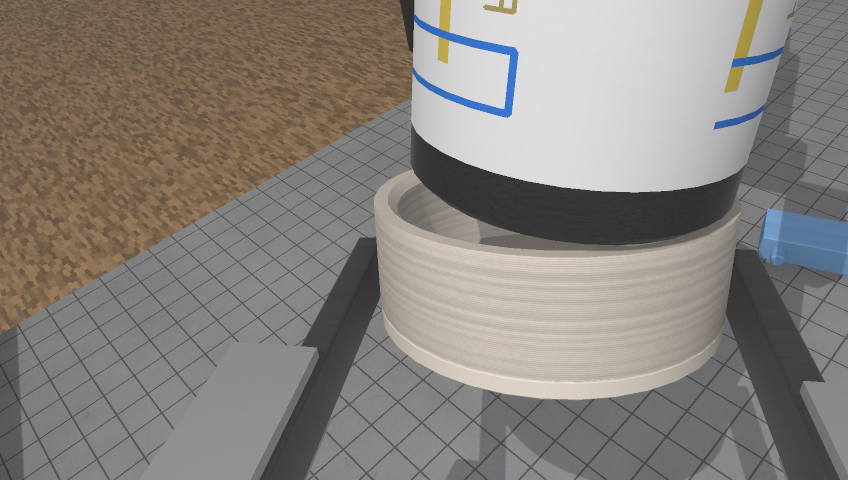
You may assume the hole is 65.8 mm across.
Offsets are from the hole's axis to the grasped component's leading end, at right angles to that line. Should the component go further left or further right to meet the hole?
left
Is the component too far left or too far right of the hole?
right
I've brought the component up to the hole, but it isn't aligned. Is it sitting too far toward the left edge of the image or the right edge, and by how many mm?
The right edge, 3.4 mm
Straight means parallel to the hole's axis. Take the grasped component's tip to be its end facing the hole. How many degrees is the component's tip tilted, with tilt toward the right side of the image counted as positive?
-6°
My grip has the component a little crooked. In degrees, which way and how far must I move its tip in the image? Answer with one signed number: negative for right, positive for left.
-6°
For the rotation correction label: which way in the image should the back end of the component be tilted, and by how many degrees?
Left, 6°
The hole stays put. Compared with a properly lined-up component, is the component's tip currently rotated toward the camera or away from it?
The tip is rotated 8° away from the camera.
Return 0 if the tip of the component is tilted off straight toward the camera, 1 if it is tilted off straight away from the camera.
1
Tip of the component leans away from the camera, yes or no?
Yes
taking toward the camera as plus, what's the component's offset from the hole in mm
+5.6 mm
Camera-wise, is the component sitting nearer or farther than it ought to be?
nearer
